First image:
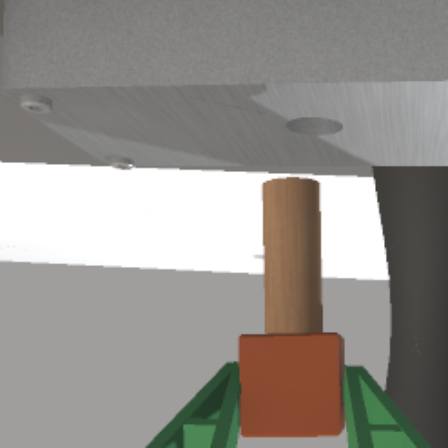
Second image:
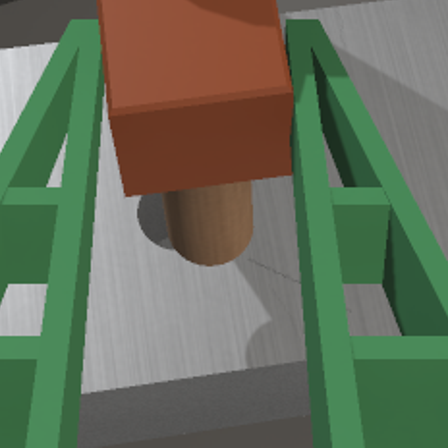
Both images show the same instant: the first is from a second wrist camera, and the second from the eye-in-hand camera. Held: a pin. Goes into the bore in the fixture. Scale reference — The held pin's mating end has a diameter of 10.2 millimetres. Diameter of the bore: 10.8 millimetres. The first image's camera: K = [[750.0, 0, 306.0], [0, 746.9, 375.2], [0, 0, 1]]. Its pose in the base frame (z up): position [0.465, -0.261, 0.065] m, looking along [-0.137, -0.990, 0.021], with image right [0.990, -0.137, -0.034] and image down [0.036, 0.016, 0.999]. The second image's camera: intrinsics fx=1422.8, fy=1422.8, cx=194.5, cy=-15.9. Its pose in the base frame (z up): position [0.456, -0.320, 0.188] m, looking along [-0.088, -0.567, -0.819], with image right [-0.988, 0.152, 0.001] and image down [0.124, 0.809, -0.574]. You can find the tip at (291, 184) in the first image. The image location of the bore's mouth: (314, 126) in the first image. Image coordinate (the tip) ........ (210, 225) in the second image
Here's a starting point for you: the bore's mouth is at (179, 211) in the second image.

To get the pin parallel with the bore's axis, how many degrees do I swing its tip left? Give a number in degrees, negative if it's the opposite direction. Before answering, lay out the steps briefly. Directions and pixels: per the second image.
Tip at (210, 225)
30 mm back along its center line: (197, 98)
If it were straight, that would be at (213, 96)
The difference has a component of 15.9 px left
At about 9.92 px/mm, that's 15.9 / 9.92 = 1.6 mm
Its rear end leans asin(1.6 / 30) = 3° that way, so its tip points right
=> 3
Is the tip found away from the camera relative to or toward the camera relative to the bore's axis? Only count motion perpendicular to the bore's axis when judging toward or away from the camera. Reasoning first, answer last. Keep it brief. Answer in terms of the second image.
The second image: tip at (210, 225), bore at (179, 211)
The first image: tip at (291, 184), bore at (314, 126)
Let g be the gap along the axis, d the offset away from the second image's camera, and s the offset to the right in the second image
s ≈ 3.8 mm
In the second image it looks -1.7 mm out along the axis: 0.44 g + 0.9 d - 0.02 s = -1.7
In the first image it looks 9.9 mm out along the axis: 0.96 g + 0.3 d = 9.9
Solving: g = 12.8 mm, d = -8.1 mm
=> Toward
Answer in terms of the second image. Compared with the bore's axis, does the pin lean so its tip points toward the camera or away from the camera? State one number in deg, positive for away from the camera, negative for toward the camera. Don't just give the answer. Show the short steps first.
If it were straight, the pin would be seen about 25° from end-on
It's seen about 25° from end-on
Its rear end leans 25 - 25 = 0°
=> 0
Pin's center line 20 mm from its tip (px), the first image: (293, 297)
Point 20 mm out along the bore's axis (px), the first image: (310, 233)
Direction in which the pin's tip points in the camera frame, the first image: [-0.02, -1.00, -0.01]
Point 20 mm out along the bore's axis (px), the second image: (177, 136)
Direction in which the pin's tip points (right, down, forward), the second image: [0.05, 0.57, 0.82]
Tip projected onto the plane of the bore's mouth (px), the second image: (209, 270)
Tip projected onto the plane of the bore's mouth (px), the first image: (293, 111)
